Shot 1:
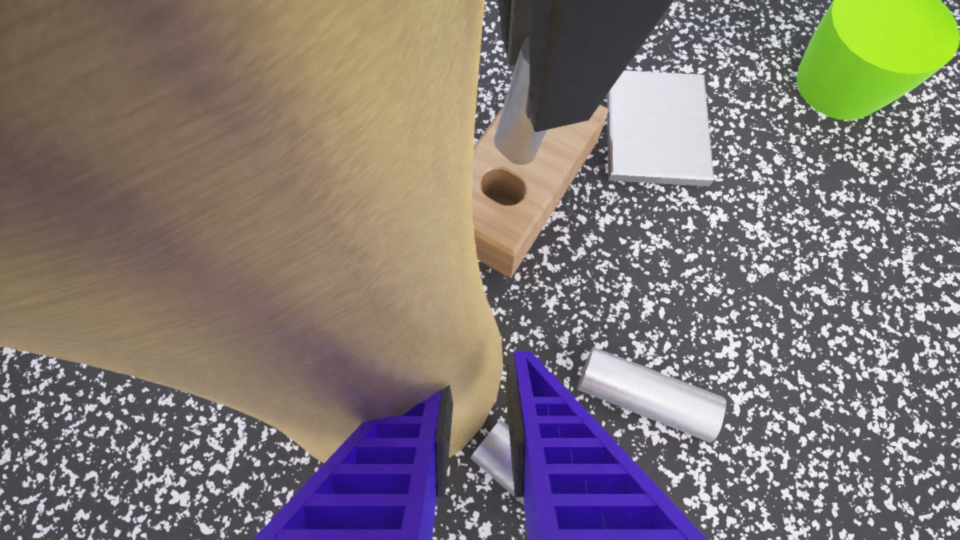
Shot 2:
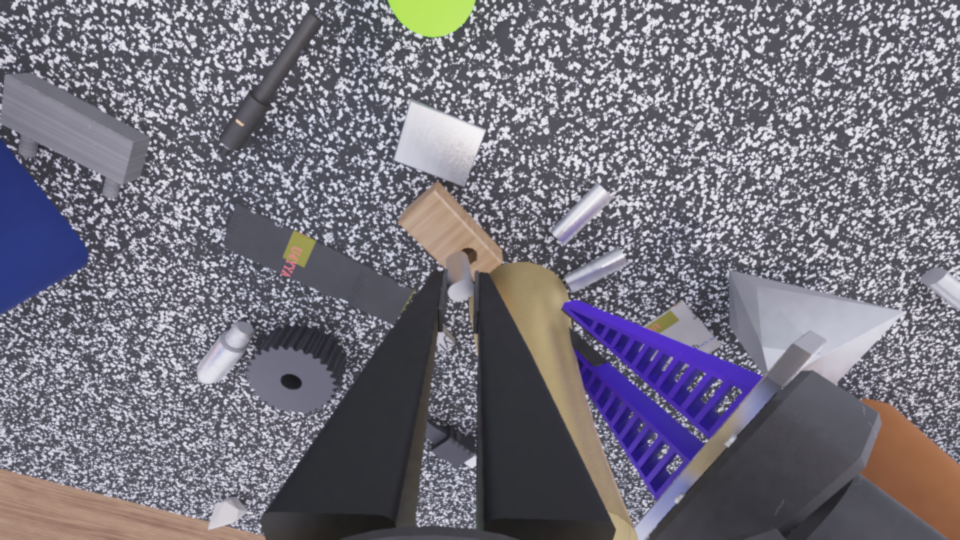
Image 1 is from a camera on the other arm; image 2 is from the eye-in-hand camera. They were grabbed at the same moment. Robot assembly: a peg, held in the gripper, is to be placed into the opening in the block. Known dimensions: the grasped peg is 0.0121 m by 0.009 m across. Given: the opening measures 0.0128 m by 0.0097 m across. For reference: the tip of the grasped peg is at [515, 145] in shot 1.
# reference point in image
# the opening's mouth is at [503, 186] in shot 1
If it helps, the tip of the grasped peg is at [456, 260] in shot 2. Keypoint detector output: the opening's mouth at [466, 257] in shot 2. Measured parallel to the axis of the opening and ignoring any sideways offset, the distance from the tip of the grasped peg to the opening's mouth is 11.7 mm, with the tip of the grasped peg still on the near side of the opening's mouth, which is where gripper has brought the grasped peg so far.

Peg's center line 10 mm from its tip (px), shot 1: [523, 124]
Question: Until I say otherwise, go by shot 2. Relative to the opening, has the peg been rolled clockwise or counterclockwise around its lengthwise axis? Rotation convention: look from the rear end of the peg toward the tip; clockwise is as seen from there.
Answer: Clockwise
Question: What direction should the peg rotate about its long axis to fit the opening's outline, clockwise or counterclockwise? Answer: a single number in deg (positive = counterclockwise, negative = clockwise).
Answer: 13
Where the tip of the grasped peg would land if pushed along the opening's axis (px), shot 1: [512, 168]
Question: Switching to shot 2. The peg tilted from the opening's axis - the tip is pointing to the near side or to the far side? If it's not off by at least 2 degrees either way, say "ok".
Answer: Far side
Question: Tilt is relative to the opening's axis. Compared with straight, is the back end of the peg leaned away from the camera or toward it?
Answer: Toward the camera
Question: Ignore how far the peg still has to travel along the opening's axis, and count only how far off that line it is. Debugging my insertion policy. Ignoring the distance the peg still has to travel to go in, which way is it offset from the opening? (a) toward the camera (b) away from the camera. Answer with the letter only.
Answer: a
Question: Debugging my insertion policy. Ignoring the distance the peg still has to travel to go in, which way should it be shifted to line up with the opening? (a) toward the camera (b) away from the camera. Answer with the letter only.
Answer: b
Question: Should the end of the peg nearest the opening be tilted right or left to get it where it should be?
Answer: right
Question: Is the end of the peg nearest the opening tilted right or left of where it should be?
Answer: left
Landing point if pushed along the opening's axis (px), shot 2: [457, 250]
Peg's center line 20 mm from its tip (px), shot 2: [459, 276]
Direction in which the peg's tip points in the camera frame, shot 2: [-0.11, -0.39, 0.92]
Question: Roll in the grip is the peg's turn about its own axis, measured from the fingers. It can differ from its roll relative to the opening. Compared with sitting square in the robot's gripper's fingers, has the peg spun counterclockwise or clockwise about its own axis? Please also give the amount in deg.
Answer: 31 degrees counterclockwise
